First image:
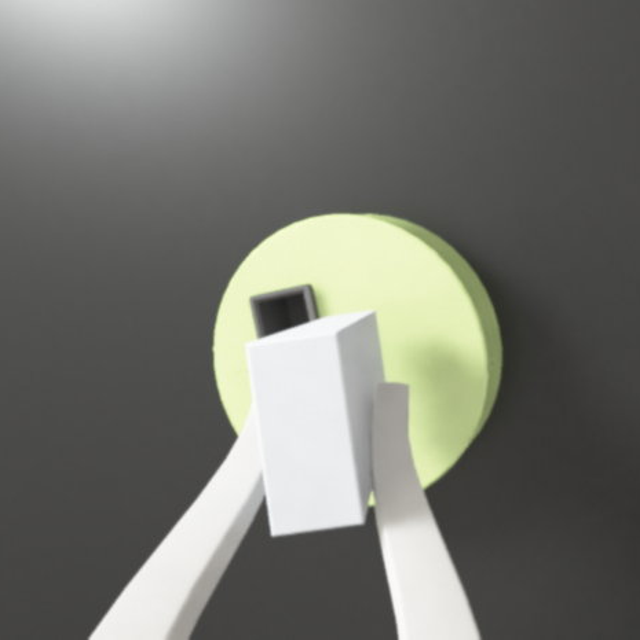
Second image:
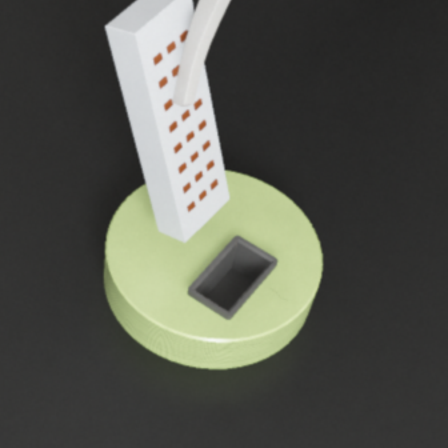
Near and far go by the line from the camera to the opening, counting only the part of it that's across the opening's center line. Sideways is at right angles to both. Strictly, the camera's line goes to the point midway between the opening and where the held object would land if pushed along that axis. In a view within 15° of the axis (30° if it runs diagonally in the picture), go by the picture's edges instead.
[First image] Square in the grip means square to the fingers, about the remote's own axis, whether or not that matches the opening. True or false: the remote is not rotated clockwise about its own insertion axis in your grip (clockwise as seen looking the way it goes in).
True
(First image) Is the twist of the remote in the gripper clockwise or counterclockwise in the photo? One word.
counterclockwise
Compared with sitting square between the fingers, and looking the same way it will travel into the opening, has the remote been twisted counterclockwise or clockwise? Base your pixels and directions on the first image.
counterclockwise
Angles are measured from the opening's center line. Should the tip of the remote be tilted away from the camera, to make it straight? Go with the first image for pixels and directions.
No
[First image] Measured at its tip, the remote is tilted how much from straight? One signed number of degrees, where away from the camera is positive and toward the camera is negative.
+18°
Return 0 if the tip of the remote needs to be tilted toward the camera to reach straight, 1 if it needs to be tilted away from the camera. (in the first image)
0
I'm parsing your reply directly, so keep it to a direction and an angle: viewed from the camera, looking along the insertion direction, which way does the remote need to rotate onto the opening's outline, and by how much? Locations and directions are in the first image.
counterclockwise 4°
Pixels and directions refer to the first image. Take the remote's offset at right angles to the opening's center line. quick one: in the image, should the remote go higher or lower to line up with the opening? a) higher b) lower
a
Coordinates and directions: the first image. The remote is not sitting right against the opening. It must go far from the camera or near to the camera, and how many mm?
Far from the camera, by 28 mm.
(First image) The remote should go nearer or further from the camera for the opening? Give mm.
Further, 28 mm.
